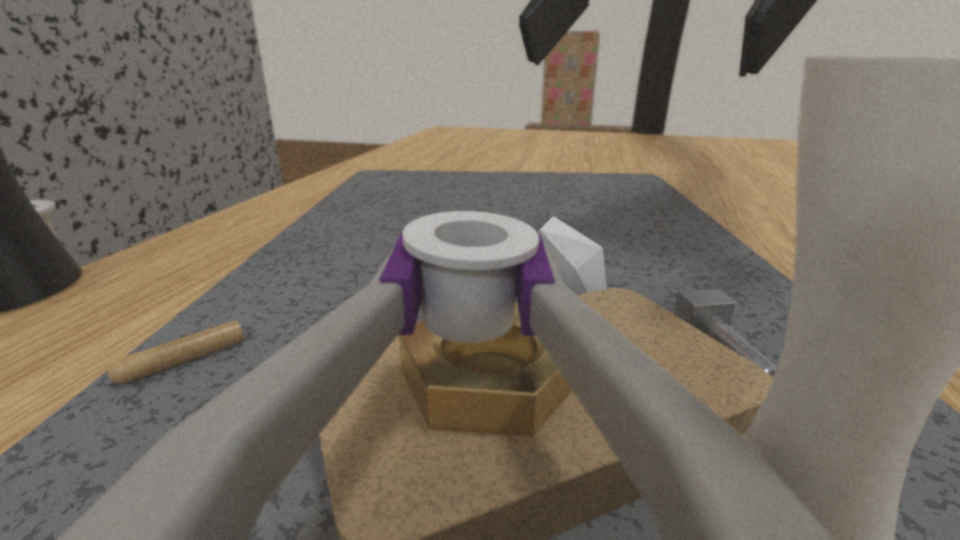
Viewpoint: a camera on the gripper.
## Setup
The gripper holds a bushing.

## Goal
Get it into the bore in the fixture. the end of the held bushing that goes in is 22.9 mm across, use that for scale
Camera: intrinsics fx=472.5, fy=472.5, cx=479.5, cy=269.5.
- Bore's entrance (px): (489, 338)
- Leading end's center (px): (467, 316)
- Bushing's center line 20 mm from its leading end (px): (470, 242)
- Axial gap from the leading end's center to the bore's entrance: 8.2 mm
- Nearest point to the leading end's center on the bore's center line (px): (489, 311)
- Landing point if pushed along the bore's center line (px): (468, 344)

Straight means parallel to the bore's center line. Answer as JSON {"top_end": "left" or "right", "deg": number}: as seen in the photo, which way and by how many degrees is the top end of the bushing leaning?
{"top_end": "right", "deg": 2}

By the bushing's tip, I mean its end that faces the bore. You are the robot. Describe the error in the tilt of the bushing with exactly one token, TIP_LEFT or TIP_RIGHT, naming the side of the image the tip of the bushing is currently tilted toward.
TIP_LEFT

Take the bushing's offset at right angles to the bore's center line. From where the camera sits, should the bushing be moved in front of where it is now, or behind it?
behind
